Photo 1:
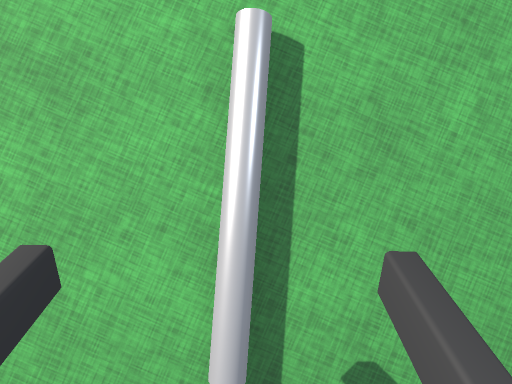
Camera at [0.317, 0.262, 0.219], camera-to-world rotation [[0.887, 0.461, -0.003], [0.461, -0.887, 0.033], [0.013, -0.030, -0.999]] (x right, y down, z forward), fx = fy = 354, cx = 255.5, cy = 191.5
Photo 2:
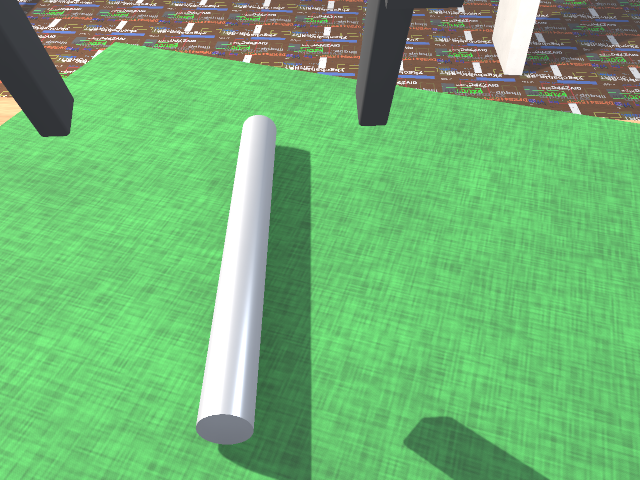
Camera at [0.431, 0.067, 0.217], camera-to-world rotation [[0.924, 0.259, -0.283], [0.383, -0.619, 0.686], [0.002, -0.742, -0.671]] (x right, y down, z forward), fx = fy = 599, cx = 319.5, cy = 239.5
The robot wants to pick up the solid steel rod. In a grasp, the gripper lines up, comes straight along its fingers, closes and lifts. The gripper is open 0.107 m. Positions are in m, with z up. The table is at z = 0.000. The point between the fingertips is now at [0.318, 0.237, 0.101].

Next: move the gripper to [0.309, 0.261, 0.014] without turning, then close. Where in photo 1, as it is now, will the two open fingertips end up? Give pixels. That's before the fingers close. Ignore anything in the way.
[147, 195] and [331, 199]

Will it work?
Yes

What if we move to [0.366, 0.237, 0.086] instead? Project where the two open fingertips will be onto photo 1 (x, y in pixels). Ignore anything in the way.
[195, 320] and [481, 324]

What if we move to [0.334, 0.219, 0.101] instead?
[75, 337] and [398, 342]

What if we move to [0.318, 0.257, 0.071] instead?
[120, 211] and [375, 216]

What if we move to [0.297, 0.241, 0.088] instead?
[31, 225] and [321, 230]
